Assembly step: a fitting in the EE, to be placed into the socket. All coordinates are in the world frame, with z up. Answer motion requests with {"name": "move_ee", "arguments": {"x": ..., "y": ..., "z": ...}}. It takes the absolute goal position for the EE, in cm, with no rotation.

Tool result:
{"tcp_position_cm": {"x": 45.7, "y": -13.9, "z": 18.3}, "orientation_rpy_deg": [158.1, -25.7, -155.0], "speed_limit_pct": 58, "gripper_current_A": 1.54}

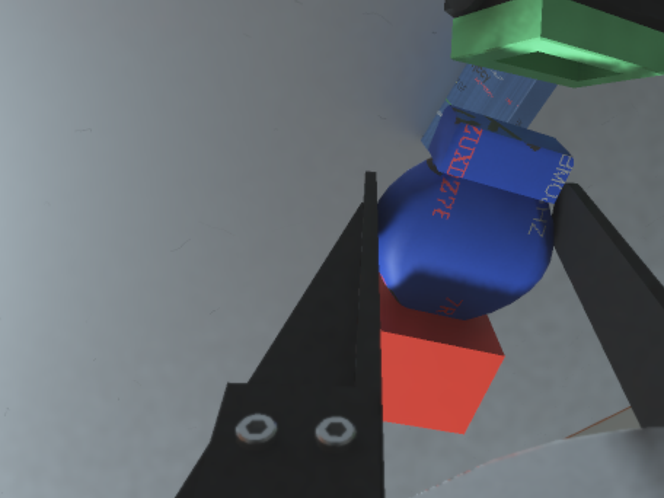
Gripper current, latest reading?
1.54 A
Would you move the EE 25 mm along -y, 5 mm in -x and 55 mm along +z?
{"name": "move_ee", "arguments": {"x": 45.2, "y": -16.4, "z": 23.8}}
